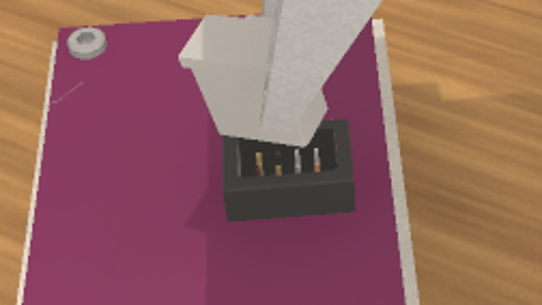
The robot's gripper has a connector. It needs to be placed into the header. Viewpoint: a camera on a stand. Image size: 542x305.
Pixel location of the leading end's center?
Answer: (273, 121)
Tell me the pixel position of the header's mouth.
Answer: (286, 152)
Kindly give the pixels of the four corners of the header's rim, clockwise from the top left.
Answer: (236, 135), (334, 128), (338, 170), (237, 178)
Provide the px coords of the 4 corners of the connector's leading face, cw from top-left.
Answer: (241, 95), (329, 107), (307, 148), (217, 135)
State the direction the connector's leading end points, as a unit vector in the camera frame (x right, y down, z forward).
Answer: [0.18, 0.70, 0.69]
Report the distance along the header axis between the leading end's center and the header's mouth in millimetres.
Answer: 9.6 mm
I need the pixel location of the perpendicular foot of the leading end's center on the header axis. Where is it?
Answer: (282, 109)
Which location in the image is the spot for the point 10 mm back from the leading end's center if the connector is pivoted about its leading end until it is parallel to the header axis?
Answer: (268, 73)
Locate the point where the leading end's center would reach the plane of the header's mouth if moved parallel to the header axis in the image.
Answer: (278, 164)
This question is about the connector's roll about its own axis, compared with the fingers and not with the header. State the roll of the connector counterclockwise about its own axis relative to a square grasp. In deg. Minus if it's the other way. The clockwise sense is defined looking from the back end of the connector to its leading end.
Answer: -26
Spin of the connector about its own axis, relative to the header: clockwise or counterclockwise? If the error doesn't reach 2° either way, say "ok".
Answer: clockwise
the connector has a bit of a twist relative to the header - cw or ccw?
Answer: cw
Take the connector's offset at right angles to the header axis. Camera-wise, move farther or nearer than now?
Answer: Farther
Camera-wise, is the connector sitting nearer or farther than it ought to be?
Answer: nearer
